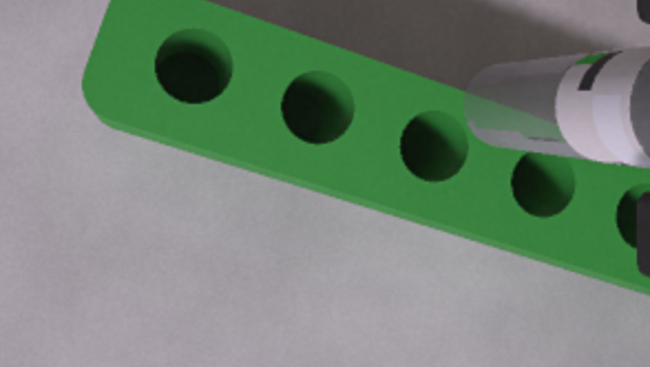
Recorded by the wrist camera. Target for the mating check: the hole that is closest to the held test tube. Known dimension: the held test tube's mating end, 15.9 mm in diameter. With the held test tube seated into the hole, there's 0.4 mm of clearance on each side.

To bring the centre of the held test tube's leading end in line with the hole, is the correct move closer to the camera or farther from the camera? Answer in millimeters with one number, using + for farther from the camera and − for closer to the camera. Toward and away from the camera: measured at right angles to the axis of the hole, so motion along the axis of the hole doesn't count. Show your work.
Tip at (502, 105), hole at (434, 146)
Gap along the axis ≈ 44.7 mm
Pushed straight in, it lands at (436, 118)
Its miss has a component of 6.3 px farther from the camera
Scale that way ≈ 4.13 px/mm
Offset = 6.3 / 4.13 = 1.5 mm
Final answer: -1.5
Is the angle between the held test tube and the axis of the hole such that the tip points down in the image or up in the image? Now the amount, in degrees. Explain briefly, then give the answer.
Tip at (502, 105)
50 mm back along its center line: (613, 106)
If it were straight, that would be at (622, 81)
The difference has a component of 23.7 px down in the image
At about 7.03 px/mm, that's 23.7 / 7.03 = 3.4 mm
Its back end leans asin(3.4 / 50) = 4° that way, so its tip points up in the image
Final answer: up, 4°
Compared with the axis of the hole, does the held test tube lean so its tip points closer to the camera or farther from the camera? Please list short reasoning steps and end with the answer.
If it were straight, the held test tube would be seen about 20° from end-on
It's seen about 18° from end-on
Its back end leans 20 - 18 = 2° closer to the camera, so its tip points farther from the camera
Final answer: farther
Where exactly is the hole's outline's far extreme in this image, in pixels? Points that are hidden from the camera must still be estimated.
(467, 141)
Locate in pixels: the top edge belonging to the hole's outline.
(428, 110)
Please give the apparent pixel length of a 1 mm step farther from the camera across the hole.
4.1
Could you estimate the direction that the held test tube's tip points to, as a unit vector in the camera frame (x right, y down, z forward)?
[-0.26, 0.00, 0.96]
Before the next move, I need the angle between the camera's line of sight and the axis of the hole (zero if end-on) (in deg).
16°
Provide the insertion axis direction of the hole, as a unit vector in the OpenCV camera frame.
[-0.29, 0.07, 0.95]
